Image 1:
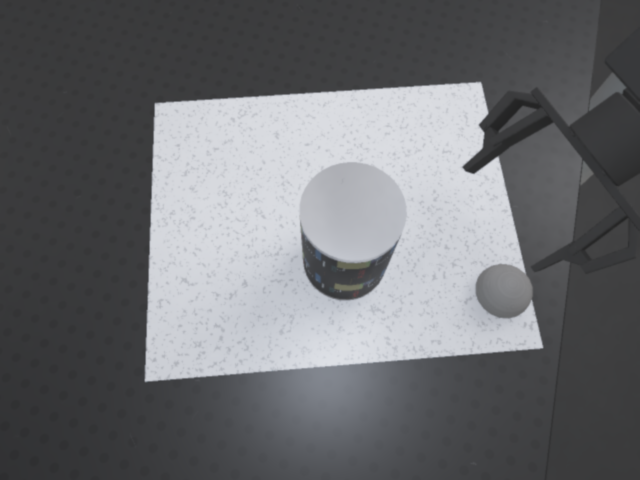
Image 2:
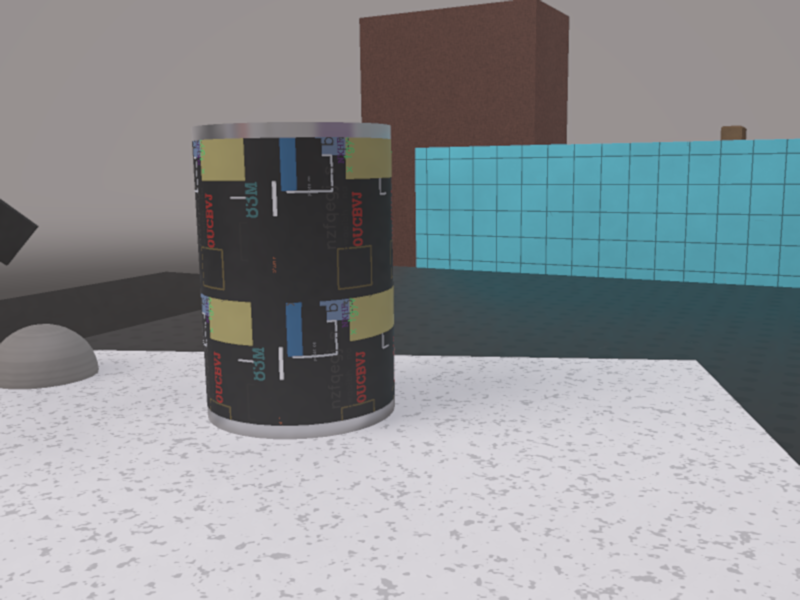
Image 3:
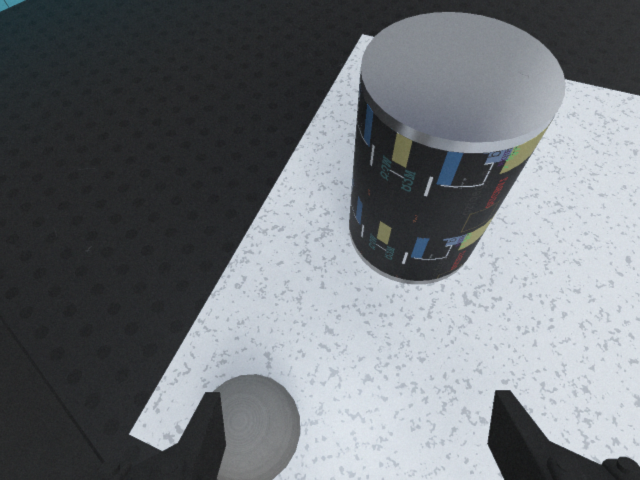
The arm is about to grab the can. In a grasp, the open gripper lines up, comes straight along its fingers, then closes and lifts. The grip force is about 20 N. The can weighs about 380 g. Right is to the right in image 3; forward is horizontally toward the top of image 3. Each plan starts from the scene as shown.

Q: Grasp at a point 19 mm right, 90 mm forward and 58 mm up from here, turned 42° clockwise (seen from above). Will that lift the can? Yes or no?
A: No

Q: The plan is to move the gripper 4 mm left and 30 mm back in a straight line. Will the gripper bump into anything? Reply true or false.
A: false

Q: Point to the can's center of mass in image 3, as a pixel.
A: (429, 167)

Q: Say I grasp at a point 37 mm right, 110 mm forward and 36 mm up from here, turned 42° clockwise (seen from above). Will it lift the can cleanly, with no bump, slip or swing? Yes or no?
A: Yes

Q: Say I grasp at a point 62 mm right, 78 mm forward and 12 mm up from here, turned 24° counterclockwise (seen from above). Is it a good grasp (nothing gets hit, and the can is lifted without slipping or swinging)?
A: No.

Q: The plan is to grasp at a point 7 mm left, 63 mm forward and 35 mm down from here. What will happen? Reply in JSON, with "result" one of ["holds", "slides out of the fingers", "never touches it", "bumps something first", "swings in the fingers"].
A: {"result": "never touches it"}

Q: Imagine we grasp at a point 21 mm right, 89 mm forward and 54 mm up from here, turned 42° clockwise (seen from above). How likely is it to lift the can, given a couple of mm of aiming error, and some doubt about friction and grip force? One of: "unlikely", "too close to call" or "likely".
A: unlikely

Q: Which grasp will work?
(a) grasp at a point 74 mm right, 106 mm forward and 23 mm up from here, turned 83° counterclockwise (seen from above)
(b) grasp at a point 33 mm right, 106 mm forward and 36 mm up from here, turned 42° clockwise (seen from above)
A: (b)

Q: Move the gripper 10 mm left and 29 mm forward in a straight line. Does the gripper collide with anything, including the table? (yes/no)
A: no

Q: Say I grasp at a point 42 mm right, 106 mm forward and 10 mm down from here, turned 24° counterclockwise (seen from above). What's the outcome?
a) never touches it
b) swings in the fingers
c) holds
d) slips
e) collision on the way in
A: c
